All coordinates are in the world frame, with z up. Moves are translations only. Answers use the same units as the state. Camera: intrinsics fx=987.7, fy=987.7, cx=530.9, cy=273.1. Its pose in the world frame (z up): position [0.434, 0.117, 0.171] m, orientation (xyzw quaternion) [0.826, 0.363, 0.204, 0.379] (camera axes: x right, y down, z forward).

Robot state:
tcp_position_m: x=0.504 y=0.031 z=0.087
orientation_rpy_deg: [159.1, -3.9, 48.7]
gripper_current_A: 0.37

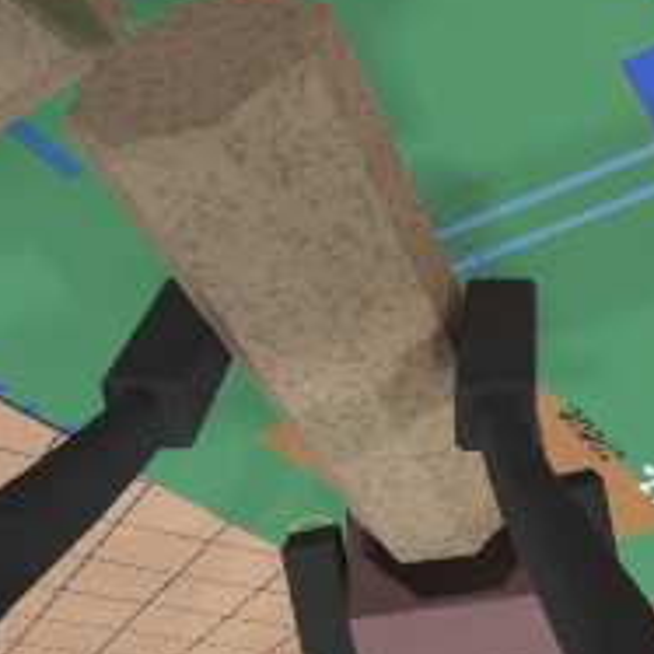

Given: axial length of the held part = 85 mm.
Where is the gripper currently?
x=0.504 y=0.031 z=0.087
